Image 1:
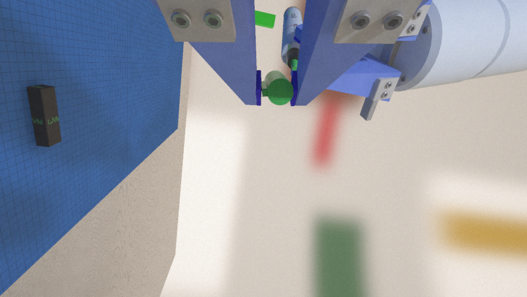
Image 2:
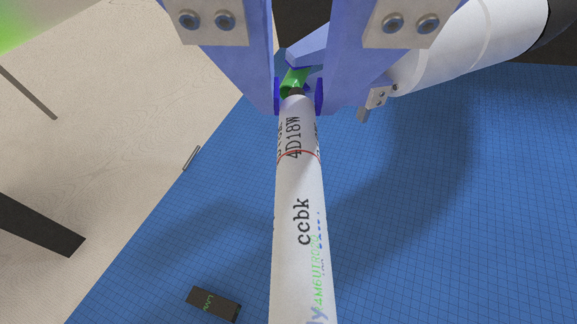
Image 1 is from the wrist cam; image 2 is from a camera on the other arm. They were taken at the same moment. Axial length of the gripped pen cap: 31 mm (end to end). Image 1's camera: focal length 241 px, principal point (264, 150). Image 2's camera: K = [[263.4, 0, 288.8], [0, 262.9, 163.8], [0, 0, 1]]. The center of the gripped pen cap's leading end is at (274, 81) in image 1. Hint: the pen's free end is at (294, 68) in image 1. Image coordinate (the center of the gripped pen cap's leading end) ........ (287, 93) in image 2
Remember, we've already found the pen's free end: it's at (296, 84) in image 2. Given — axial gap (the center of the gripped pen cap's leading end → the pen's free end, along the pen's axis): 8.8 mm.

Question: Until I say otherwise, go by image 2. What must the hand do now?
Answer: Tilt the gripped pen cap's tail end 17° left and 6° to the far side, pivoting on its leading end. Move the gripped pen cap 5 mm right and 11 mm to the near side. Then push it straight on.
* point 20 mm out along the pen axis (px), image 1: (295, 84)
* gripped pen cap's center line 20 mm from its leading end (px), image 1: (278, 87)
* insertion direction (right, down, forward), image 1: [0.08, -0.67, 0.74]
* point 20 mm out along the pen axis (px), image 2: (295, 67)
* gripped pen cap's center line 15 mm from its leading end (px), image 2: (295, 79)
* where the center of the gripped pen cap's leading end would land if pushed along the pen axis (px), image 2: (287, 102)
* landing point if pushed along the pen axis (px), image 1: (275, 75)
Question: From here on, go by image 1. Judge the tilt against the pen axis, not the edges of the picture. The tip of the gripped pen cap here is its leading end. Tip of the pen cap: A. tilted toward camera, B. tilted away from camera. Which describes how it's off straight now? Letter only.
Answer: B
